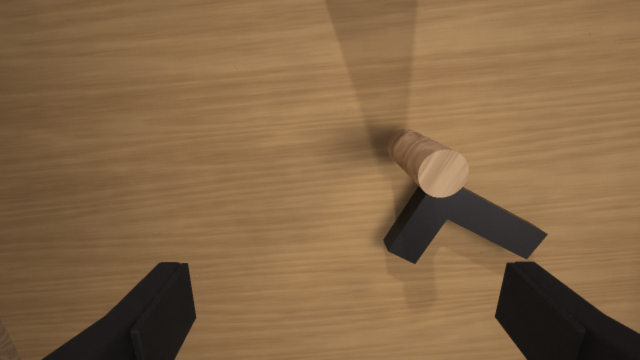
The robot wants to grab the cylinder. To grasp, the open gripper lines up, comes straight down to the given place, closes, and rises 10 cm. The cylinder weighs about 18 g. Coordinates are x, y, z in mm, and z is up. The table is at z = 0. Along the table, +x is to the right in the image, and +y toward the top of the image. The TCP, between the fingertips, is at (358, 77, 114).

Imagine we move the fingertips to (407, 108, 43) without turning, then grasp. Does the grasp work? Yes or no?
Yes

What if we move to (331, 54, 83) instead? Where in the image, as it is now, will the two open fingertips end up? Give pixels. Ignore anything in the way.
(169, 289) and (397, 288)
